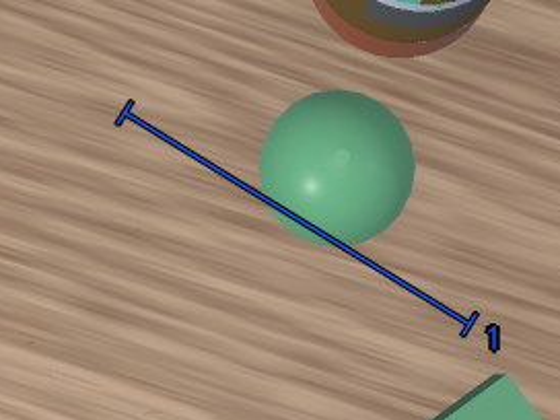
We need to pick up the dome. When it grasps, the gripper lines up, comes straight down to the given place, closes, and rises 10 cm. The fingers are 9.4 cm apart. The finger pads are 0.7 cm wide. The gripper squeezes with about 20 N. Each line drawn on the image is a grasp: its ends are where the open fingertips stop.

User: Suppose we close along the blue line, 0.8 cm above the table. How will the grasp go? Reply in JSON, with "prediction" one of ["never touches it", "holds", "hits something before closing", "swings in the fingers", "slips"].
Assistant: {"prediction": "slips"}
